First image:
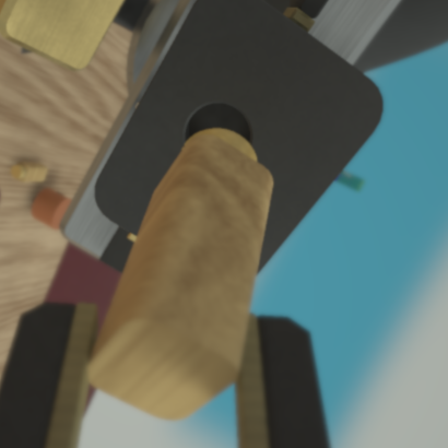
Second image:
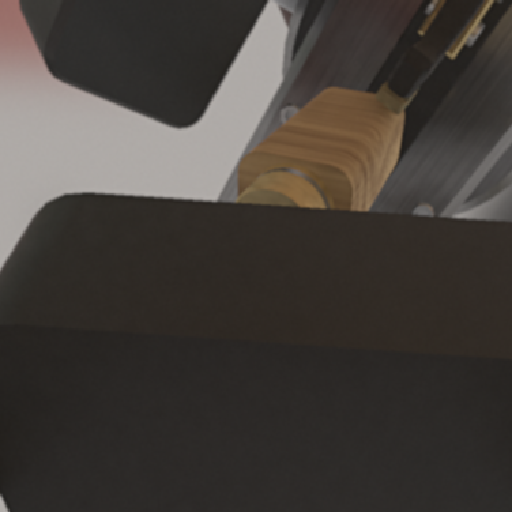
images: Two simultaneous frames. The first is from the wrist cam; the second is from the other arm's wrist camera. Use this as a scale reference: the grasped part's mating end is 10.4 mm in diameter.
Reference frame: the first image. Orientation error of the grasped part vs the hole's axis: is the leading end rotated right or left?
Right
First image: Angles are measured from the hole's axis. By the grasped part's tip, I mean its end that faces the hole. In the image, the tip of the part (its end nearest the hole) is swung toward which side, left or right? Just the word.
right
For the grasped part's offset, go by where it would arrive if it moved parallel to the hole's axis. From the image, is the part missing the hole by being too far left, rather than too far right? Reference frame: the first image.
No
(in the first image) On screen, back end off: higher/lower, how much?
Lower, 17°
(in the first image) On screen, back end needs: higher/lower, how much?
Higher, 17°
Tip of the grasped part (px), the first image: (218, 162)
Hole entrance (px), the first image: (217, 137)
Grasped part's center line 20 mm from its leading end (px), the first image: (189, 263)
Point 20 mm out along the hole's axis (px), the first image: (210, 172)
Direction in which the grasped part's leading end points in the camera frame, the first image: [0.21, -0.71, 0.67]
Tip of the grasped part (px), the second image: (271, 232)
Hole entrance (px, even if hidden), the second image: (272, 342)
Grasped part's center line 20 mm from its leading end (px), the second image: (326, 167)
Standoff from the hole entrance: 19 mm
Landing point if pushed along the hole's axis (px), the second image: (255, 344)
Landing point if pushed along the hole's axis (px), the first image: (223, 131)
